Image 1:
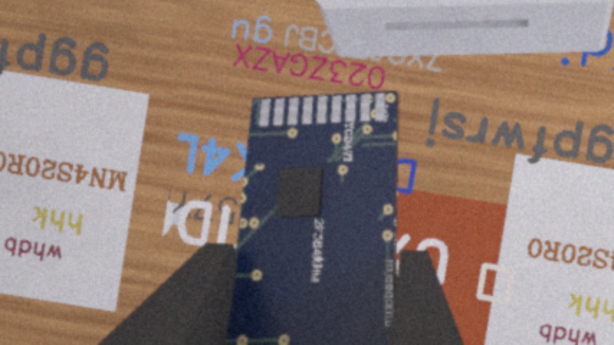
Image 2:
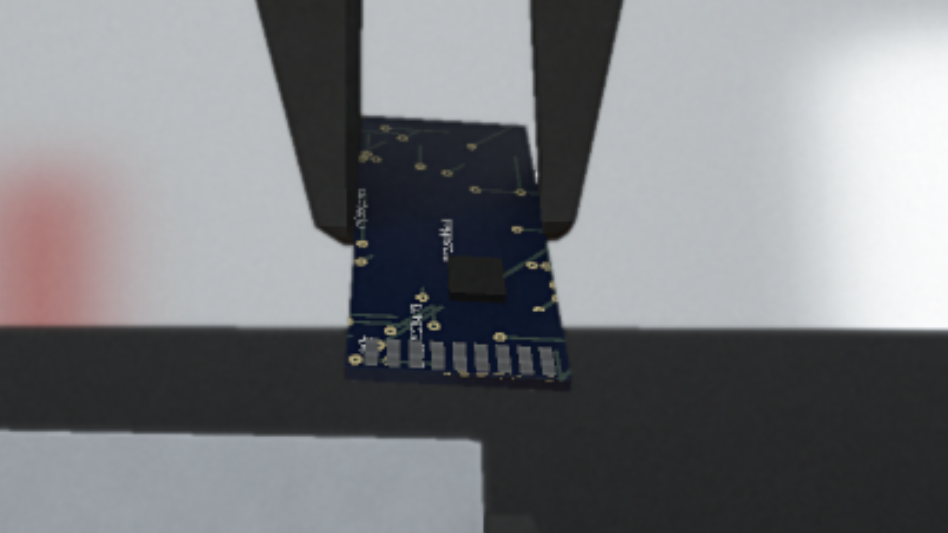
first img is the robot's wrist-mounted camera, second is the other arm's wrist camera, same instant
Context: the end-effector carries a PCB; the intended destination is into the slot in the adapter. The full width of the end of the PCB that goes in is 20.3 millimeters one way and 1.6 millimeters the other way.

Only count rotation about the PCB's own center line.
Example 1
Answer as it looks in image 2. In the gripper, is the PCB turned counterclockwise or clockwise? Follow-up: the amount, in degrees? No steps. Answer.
clockwise, 8 degrees
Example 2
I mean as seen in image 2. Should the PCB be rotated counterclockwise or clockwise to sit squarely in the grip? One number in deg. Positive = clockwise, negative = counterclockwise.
-8
